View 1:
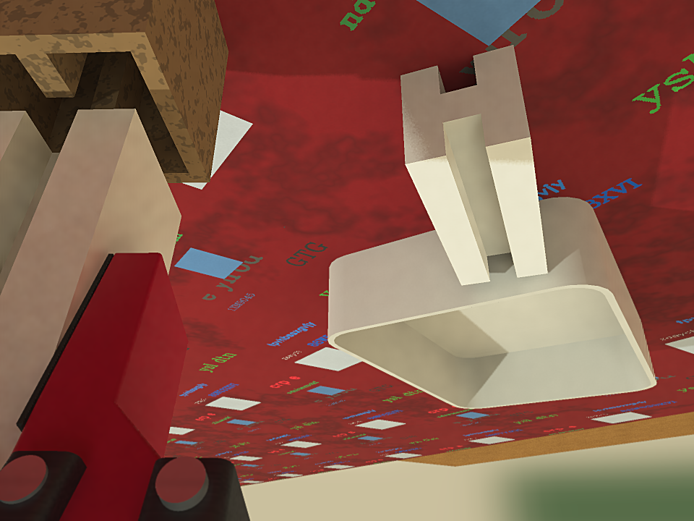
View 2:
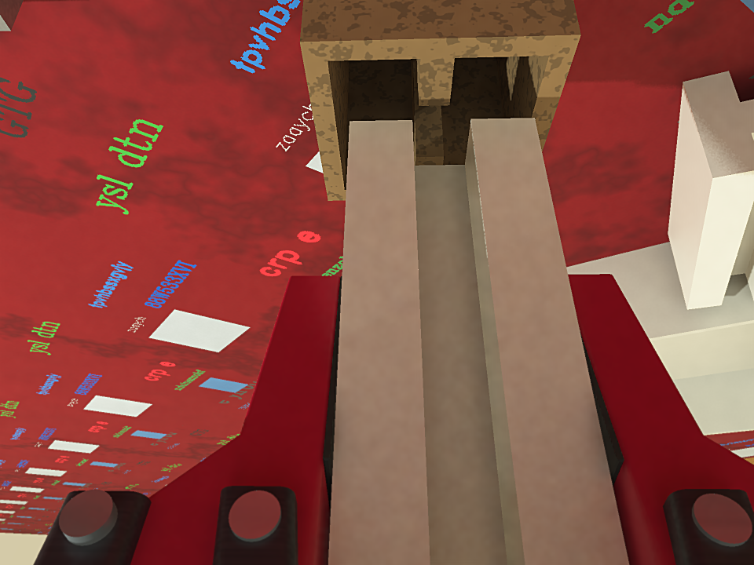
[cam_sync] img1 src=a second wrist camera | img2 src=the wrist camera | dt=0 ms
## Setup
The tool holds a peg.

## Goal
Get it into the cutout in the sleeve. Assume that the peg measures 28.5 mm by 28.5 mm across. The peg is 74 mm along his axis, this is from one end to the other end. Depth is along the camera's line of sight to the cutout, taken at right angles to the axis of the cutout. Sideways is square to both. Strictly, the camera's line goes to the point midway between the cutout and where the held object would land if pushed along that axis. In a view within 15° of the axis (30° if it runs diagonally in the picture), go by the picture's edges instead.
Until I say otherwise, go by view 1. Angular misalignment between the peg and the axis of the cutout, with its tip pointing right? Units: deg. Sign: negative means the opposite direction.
3.9

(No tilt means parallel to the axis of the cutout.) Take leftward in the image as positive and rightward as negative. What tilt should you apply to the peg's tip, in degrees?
3.9°

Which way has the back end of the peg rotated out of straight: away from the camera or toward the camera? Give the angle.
Toward the camera, 6.2°

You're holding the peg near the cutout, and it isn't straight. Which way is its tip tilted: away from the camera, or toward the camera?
away

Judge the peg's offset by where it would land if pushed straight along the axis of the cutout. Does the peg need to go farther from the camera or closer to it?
Closer to the camera, by 4.1 mm.

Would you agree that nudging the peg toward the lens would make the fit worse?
No

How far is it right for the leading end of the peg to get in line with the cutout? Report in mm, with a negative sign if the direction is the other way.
-3.6

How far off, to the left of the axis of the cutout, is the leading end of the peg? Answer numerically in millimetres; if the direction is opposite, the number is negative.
-3.6

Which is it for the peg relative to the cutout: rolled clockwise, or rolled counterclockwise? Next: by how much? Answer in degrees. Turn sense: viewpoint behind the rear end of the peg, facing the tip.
0.3° clockwise
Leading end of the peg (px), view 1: (86,169)
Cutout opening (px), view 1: (77,122)
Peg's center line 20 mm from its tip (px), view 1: (54,256)
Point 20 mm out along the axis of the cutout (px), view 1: (50,214)
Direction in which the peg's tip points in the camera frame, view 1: [0.01, -0.82, 0.57]
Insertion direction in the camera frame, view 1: [0.01, -0.89, 0.46]
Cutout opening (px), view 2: (431,132)
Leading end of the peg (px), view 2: (436,183)
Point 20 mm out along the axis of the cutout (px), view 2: (436,232)
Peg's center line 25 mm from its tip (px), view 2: (444,305)
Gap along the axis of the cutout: 6.8 mm
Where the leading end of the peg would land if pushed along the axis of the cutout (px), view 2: (434,152)
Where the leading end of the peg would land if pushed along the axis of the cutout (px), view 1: (94,140)

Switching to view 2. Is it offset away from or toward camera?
Away

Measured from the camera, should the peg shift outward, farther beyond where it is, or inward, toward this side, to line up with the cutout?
Inward

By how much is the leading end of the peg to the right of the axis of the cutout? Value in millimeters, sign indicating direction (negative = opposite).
0.3
